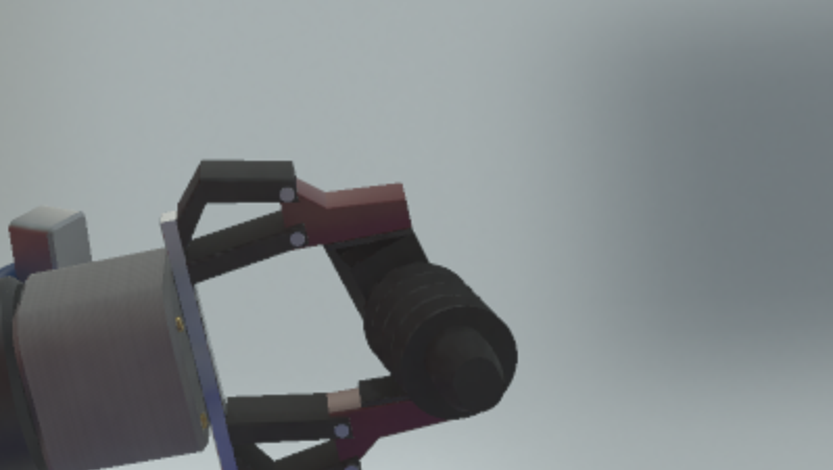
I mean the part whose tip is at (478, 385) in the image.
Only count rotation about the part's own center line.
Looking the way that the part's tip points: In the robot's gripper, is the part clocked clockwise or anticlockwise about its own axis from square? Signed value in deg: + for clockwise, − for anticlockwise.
15
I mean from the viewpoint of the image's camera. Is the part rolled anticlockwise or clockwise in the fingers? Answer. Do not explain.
Anticlockwise
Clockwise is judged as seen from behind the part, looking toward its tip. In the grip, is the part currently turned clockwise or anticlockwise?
Clockwise
